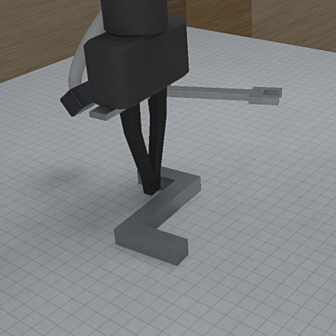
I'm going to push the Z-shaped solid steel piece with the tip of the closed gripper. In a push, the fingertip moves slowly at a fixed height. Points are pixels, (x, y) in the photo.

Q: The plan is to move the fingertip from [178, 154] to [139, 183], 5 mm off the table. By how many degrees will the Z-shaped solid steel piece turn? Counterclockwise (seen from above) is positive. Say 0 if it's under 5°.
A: 15

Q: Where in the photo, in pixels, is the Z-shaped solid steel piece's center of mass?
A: [160, 208]

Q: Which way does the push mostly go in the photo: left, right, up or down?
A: left
